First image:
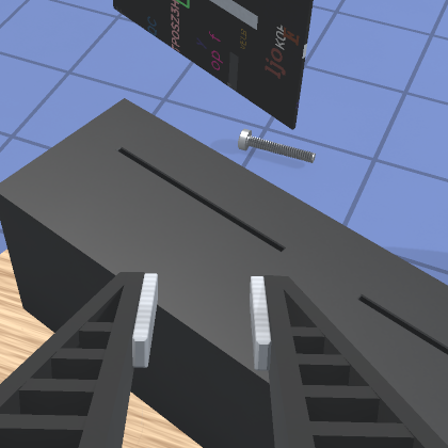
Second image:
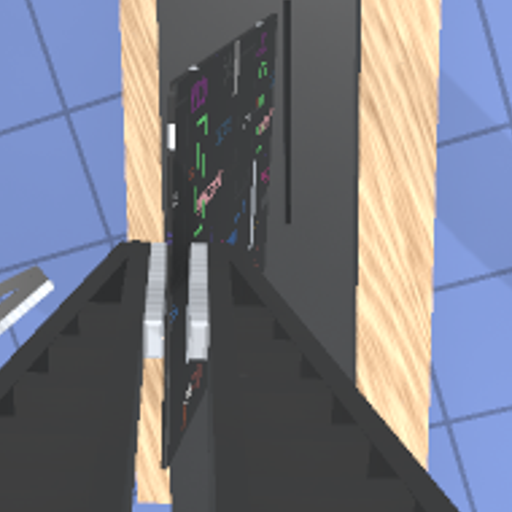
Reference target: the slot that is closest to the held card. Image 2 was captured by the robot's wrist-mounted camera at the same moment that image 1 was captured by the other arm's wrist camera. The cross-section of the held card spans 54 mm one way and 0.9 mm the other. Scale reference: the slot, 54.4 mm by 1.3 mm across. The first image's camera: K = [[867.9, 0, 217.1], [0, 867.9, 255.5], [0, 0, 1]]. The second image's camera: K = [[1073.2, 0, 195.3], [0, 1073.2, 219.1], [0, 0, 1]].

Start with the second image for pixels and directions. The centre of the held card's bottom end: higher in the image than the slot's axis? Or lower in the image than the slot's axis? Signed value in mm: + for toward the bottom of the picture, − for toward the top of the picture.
1
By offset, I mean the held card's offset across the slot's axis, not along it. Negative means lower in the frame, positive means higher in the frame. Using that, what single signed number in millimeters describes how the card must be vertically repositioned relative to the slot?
+1 mm
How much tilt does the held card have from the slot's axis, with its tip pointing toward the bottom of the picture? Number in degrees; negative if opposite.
-4
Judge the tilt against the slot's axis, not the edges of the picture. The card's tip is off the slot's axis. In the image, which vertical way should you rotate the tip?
Down
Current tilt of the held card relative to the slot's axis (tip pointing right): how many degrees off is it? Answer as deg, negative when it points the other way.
3
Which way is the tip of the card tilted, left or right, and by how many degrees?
Right, 3 degrees
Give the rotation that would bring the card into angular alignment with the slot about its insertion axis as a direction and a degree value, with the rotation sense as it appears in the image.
anticlockwise 4 deg
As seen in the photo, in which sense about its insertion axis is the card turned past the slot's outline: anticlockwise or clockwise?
clockwise
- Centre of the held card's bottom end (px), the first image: (199, 65)
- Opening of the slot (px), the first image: (196, 196)
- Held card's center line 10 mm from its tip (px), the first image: (199, 27)
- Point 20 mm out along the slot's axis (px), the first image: (195, 135)
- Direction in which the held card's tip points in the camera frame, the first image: [-0.03, 0.60, 0.80]
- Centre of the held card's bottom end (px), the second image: (269, 145)
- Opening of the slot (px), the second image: (287, 114)
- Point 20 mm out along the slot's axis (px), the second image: (279, 125)
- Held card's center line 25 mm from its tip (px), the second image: (248, 174)
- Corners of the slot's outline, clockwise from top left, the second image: (284, 4), (289, 4), (290, 220), (285, 220)
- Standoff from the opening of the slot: 41 mm
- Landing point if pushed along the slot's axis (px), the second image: (287, 119)
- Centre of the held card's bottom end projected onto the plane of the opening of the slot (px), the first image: (200, 198)
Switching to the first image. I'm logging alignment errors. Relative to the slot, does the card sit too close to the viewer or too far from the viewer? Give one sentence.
It sits too close to the viewer.
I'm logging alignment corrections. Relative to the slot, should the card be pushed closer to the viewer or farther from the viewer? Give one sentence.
It should be pushed farther from the viewer.
